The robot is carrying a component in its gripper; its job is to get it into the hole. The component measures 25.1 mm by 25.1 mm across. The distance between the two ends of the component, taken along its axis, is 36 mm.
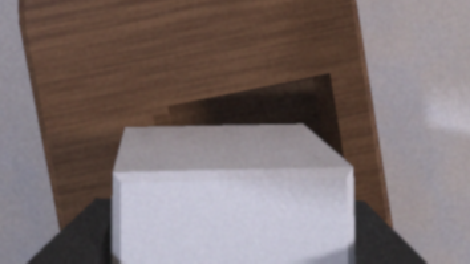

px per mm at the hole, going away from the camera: 6.2
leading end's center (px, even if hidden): (214, 215)

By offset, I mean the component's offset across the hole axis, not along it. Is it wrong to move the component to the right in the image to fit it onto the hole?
No

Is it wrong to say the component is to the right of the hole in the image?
Yes
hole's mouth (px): (263, 168)
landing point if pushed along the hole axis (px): (207, 183)
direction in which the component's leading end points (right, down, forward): [-0.09, 0.10, 0.99]
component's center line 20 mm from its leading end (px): (224, 254)
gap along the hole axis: 12 mm
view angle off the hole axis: 22°

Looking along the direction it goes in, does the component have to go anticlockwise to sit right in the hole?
Yes

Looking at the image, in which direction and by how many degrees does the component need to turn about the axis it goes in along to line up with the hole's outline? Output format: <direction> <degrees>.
counterclockwise 11

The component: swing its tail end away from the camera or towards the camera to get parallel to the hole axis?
away
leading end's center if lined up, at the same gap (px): (275, 199)
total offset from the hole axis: 9 mm
